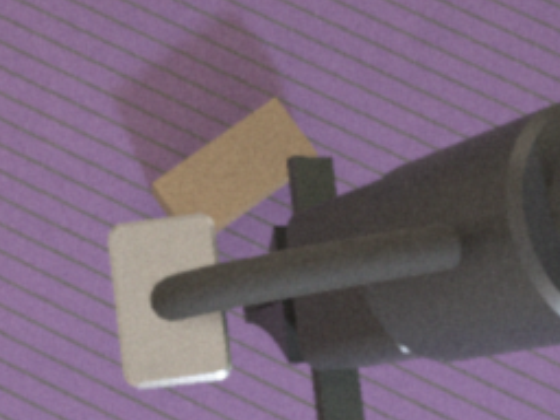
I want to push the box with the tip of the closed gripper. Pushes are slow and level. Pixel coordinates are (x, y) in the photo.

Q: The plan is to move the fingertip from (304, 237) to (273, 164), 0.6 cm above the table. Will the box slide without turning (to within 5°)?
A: No

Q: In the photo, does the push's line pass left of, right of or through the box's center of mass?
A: Right of it

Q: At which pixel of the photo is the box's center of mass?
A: (233, 174)

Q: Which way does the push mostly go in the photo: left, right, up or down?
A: up
